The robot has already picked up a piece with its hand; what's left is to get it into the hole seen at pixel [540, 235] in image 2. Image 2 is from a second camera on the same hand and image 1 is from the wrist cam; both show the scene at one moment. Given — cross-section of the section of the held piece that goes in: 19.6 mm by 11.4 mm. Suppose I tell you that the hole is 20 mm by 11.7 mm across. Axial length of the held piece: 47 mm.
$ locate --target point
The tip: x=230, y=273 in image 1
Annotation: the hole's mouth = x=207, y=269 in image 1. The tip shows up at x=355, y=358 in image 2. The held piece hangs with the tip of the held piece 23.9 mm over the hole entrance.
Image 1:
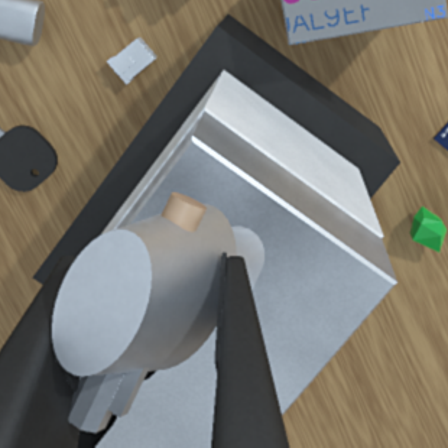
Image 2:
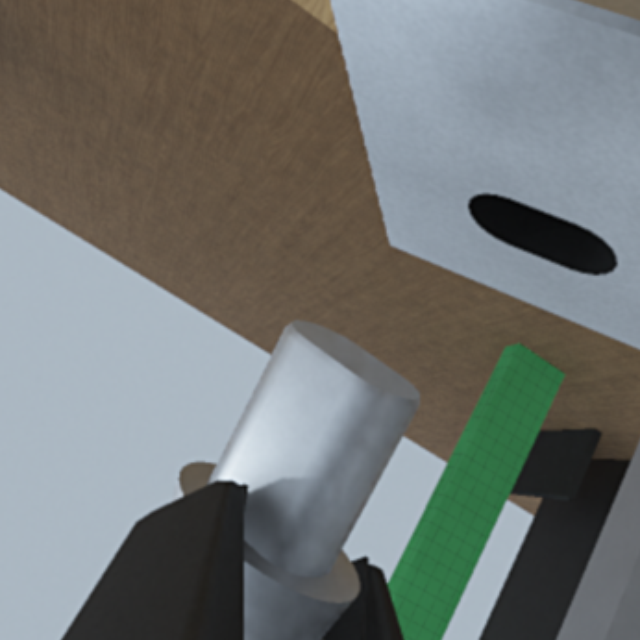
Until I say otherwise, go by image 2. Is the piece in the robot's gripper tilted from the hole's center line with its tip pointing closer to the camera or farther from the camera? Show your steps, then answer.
If it were straight, the piece would be seen about 76° from end-on
It's seen about 104° from end-on
Its tail end leans 104 - 76 = 28° farther from the camera, so its tip points closer to the camera
So: closer
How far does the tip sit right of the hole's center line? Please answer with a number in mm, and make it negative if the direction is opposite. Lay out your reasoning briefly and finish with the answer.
Tip at x=355, y=358, hole at x=540, y=235
Gap along the axis ≈ 23.9 mm
Pushed straight in, it lands at x=444, y=199
Its miss has a component of 101.7 px left
Scale that way ≈ 7.96 px/mm
Offset = 101.7 / 7.96 = 12.8 mm
So: -12.8
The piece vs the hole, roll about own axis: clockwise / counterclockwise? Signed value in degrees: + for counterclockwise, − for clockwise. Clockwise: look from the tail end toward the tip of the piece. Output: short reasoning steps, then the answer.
Across its tip, its midline runs from x=303, y=321 to x=412, y=398
Matched to the hole, that would run from x=293, y=320 to x=419, y=397
So it's rolled about 14° counterclockwise
So: 14
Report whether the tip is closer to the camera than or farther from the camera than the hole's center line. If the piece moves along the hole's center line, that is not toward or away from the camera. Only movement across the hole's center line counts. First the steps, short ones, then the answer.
Image 2: tip at x=355, y=358, hole at x=540, y=235
Image 1: tip at x=230, y=273, hole at x=207, y=269
Let g be the gap along the axis, d the offset away from image 2's camera, and s the offset to the right in image 2
s ≈ -12.8 mm
In image 2 it looks 22.6 mm out along the axis: 0.89 g + 0.45 d + 0.03 s = 22.6
In image 1 it looks 4.7 mm across the axis (right is positive): -0.79 d - 0.61 s = 4.7
Solving: g = 23.8 mm, d = 3.9 mm
So: farther
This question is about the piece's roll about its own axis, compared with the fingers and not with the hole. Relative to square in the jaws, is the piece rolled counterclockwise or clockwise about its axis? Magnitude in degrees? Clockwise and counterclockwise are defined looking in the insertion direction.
clockwise, 27°
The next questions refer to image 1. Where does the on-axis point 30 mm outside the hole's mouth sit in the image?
x=190, y=341
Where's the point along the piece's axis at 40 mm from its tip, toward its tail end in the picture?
x=127, y=296
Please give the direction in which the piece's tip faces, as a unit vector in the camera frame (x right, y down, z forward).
[0.30, 0.17, 0.94]
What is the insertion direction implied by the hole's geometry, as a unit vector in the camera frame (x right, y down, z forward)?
[0.00, -0.21, 0.98]
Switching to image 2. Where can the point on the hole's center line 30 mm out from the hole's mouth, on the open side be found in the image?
x=431, y=450
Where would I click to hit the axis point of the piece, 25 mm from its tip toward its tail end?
x=264, y=532
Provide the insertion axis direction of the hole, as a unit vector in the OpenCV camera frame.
[0.45, -0.83, 0.32]
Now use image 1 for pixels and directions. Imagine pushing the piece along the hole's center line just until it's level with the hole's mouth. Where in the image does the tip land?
x=238, y=226
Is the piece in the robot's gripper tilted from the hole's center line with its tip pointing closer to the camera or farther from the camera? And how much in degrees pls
farther, 18°
